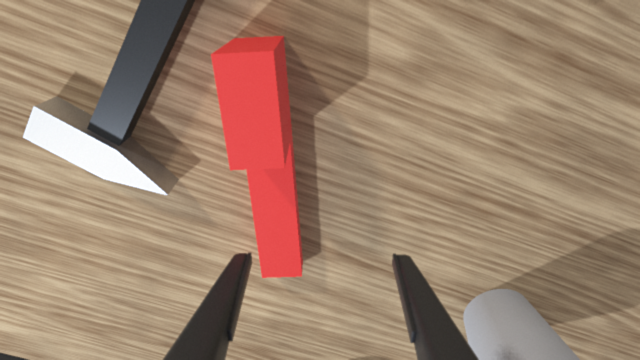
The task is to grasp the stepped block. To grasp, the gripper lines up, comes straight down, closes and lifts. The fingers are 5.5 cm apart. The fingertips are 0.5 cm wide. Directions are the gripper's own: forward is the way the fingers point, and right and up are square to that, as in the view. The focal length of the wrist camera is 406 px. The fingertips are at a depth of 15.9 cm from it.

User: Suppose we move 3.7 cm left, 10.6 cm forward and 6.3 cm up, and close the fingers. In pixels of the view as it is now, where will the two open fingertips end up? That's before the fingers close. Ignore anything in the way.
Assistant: [207, 48] and [305, 48]

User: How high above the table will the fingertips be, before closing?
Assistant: 1.6 cm

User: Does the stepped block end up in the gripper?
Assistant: Yes
